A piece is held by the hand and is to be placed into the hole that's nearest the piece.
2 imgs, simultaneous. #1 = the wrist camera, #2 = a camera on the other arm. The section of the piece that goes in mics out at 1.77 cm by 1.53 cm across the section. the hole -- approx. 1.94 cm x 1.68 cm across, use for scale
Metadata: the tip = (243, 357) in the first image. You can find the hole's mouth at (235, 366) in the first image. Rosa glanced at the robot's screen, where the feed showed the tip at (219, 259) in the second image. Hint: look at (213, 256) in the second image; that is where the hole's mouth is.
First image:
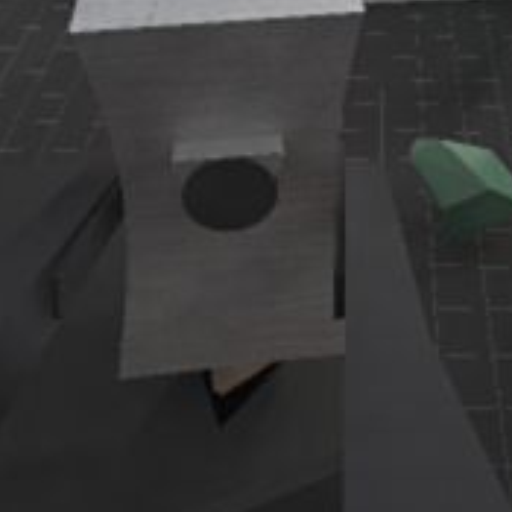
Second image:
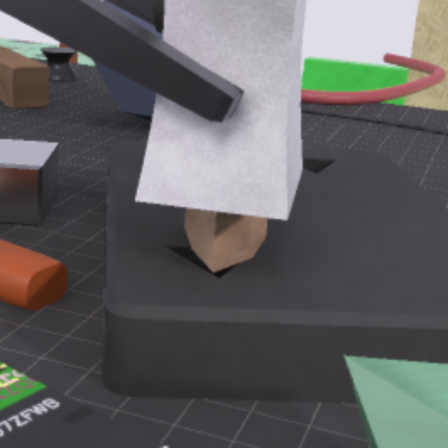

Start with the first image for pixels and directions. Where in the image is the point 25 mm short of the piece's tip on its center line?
(237, 253)

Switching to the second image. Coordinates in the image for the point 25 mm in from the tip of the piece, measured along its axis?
(228, 144)

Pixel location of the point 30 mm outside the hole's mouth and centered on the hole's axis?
(224, 118)

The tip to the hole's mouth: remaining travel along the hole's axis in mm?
0.2 mm

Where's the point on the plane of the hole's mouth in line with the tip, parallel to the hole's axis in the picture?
(219, 260)

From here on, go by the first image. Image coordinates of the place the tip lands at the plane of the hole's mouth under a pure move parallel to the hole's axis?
(243, 358)

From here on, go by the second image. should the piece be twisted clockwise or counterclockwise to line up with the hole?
counterclockwise

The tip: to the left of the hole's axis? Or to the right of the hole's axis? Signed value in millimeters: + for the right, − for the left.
1.3

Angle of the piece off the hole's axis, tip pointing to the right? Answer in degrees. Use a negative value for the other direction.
0

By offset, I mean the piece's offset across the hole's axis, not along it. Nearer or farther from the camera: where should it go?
farther

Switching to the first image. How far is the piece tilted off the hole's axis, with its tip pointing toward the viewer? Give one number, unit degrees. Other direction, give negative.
0
